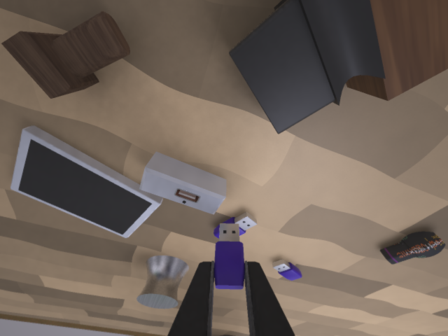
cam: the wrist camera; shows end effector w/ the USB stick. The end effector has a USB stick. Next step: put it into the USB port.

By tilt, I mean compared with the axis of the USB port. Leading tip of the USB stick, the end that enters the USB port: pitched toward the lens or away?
Toward the lens
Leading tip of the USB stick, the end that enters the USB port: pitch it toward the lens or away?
Away
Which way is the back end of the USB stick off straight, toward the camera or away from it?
Away from the camera, by 6°.
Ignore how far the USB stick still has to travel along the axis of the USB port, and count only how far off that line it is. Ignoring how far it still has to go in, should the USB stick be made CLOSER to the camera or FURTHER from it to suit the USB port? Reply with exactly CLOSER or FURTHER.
CLOSER
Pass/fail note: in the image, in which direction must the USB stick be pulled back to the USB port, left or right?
Left
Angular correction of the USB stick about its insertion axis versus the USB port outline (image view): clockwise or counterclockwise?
clockwise
